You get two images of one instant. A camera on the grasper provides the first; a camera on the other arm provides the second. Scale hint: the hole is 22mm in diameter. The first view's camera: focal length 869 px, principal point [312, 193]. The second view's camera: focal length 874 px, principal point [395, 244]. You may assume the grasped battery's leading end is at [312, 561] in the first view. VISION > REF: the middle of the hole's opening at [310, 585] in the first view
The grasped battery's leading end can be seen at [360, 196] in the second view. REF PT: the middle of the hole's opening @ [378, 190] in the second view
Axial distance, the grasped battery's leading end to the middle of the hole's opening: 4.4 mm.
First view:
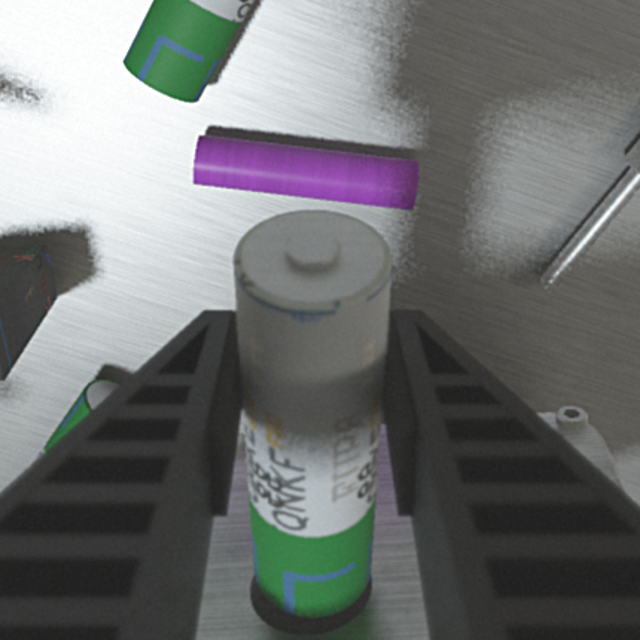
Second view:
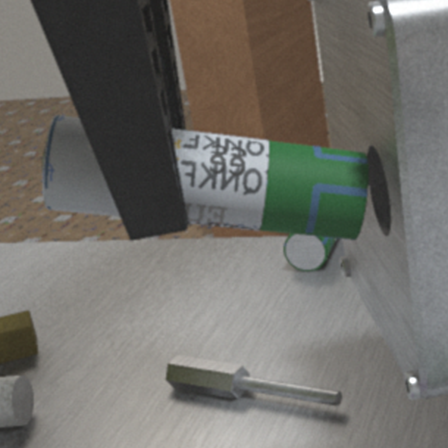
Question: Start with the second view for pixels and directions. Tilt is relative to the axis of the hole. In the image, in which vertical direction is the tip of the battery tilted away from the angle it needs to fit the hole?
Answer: Down
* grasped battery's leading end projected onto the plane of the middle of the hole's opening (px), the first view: [314, 581]
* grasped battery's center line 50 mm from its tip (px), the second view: [144, 172]
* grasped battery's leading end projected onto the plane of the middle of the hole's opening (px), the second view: [378, 193]
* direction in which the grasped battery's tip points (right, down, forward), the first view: [0.00, 0.82, 0.57]
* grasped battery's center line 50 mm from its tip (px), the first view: [312, 361]
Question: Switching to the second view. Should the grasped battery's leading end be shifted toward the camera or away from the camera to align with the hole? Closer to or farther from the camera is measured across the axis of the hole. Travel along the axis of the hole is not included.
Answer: toward
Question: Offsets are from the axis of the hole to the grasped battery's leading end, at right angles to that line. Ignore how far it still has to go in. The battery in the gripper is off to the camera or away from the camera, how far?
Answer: Away from the camera, 0.9 mm.
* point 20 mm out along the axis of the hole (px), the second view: [296, 205]
